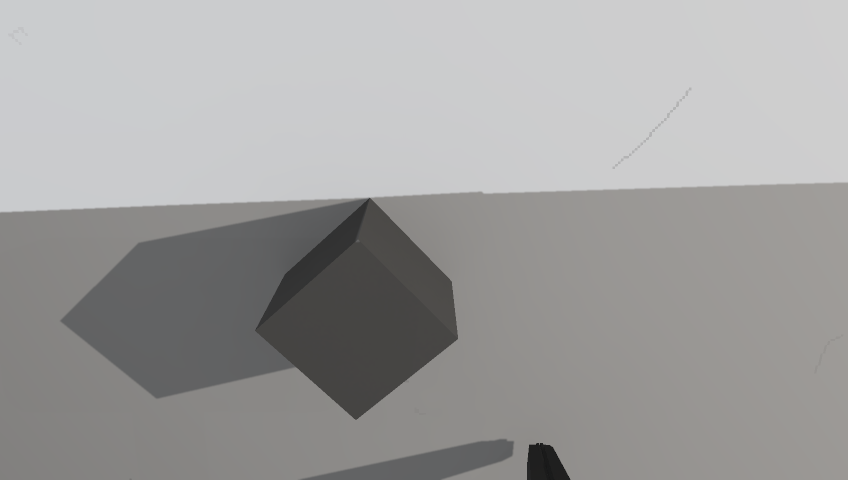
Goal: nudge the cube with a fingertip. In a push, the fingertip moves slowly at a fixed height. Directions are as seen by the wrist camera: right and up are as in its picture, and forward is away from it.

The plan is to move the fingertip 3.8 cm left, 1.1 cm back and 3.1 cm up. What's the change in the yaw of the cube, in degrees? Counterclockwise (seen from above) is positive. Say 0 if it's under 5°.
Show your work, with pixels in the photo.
The push goes from (538, 452) to (375, 329).
In the photo, it goes mostly left.
The center of mass is at (363, 303). Projected to the push's height, it's at (366, 286).
The push's line passes below the center of mass.
Pushing left, below the center of mass, turns it clockwise.
Answer: -21
